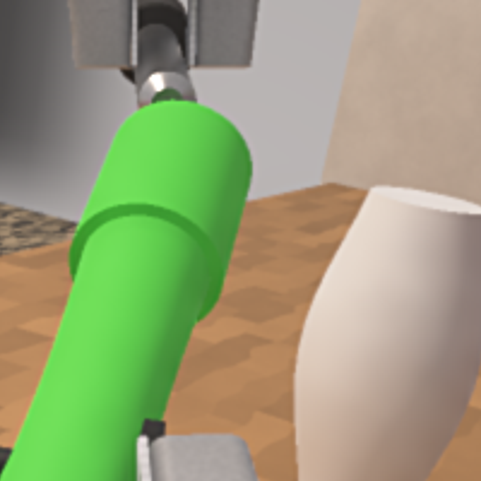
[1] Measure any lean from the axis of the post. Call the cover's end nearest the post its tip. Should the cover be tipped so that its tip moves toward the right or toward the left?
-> Its tip should move toward the left.
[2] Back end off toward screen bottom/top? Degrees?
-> Toward screen bottom, 19°
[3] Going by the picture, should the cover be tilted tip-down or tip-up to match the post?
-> tip-down
